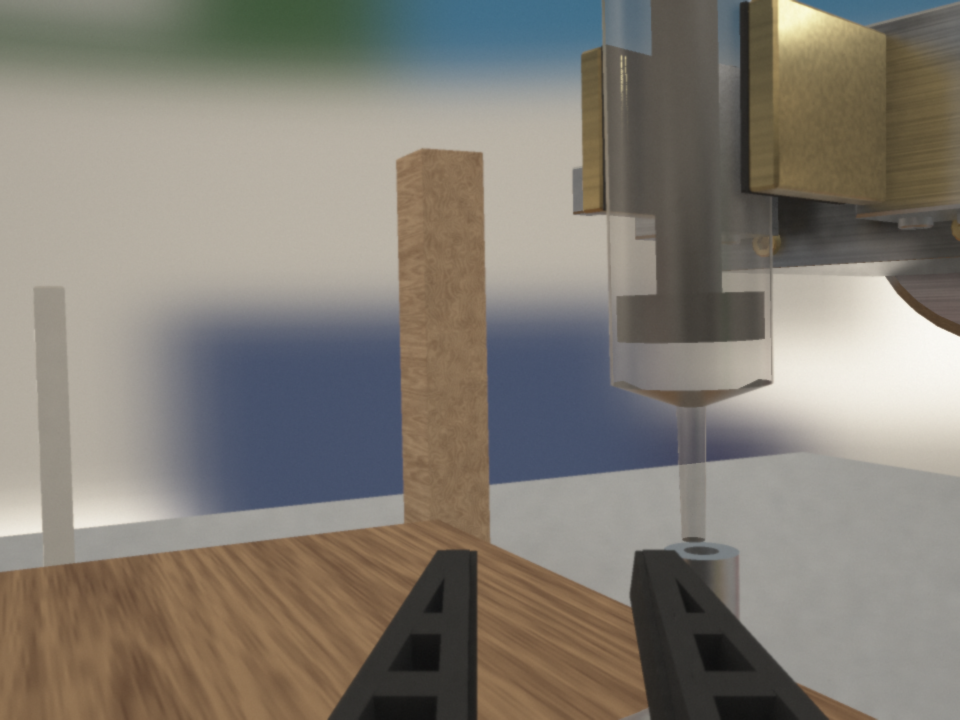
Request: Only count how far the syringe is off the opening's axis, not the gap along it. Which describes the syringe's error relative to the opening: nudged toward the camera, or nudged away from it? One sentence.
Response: It's nudged toward the camera.

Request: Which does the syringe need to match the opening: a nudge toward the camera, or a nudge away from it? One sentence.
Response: It needs a nudge away from the camera.

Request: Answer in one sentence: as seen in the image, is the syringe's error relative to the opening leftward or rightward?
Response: Its error is leftward.

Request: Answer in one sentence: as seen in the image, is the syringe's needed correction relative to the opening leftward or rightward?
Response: Its needed correction is rightward.

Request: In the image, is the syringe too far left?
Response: Yes
